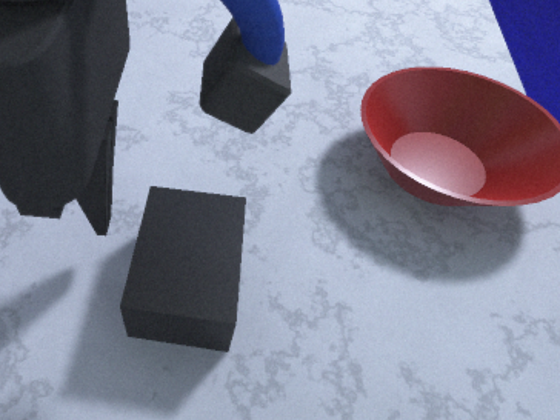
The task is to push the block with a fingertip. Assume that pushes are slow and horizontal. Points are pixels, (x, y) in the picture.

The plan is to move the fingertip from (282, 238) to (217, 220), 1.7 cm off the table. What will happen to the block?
It slides, and turns counterclockwise by about 20° (seen from above).

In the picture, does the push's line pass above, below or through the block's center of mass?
Above it

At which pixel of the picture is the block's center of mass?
(187, 265)

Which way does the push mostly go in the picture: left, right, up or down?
left
